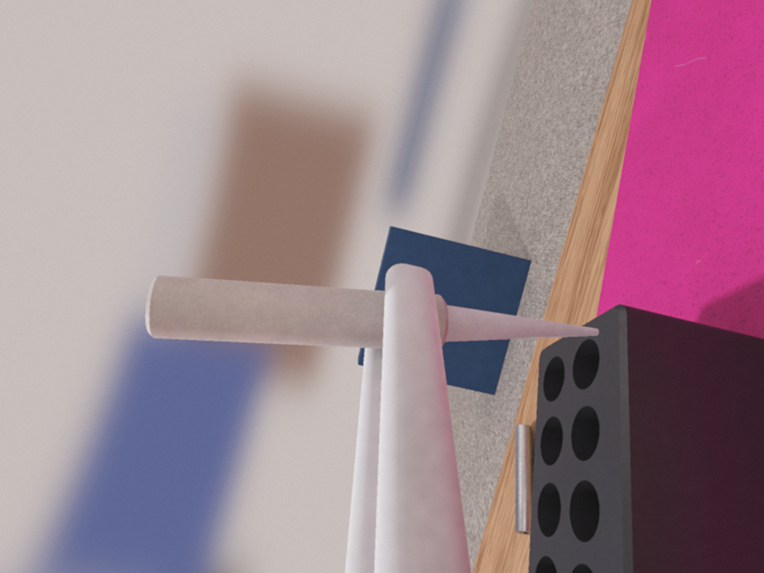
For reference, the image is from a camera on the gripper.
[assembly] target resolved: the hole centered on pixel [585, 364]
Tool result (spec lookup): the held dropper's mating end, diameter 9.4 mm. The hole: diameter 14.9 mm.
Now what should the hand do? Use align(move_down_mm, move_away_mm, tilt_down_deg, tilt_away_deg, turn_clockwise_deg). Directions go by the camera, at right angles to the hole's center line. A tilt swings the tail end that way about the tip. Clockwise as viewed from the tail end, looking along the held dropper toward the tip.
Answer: align(9.4, 12.9, -9, 7, 0)
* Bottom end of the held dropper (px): [596, 332]
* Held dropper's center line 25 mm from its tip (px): [509, 327]
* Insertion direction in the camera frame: [0.97, 0.23, 0.08]
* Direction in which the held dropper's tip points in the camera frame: [0.98, 0.07, 0.19]
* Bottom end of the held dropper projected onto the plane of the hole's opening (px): [616, 336]
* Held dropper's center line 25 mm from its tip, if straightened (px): [507, 310]
